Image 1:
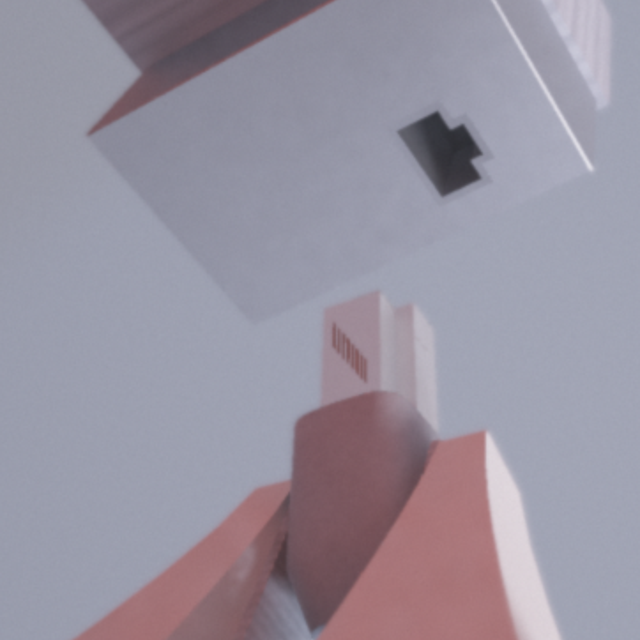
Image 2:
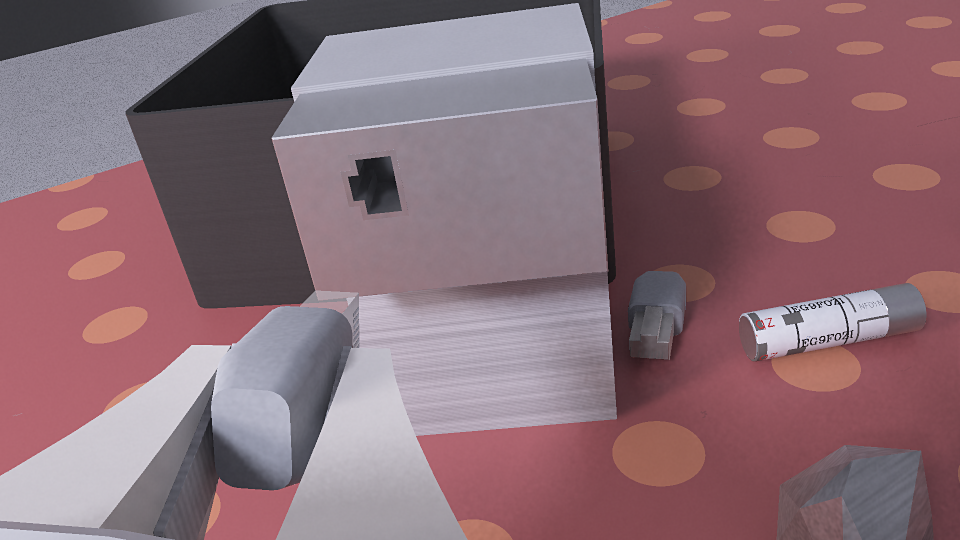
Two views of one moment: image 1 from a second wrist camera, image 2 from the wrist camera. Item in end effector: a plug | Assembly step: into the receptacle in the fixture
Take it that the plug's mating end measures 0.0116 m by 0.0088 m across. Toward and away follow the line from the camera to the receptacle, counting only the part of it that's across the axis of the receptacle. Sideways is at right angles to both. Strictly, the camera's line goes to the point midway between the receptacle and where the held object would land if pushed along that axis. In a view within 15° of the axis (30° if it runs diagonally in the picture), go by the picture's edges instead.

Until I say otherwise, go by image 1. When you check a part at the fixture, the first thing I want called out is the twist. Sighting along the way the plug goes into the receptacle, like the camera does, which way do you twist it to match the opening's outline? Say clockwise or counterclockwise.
counterclockwise

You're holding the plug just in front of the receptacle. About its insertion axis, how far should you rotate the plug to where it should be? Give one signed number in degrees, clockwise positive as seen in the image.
-8°

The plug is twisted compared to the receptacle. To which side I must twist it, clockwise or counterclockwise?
Counterclockwise

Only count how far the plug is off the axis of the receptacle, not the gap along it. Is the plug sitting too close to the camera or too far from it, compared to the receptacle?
Too close

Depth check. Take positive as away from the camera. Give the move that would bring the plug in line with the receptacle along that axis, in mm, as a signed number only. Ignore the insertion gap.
+1.5

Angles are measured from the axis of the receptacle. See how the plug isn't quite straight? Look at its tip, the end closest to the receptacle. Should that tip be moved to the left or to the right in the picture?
Right

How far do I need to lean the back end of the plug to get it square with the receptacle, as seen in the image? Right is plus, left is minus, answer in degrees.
-13°

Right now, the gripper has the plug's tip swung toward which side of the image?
Left

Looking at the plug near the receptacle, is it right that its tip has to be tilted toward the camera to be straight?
No

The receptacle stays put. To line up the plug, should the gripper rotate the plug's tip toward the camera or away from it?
Rotate the tip 10° away from the camera.

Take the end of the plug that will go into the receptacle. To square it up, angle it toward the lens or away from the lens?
Away from the lens

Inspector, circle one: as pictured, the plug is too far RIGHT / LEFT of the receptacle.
Left
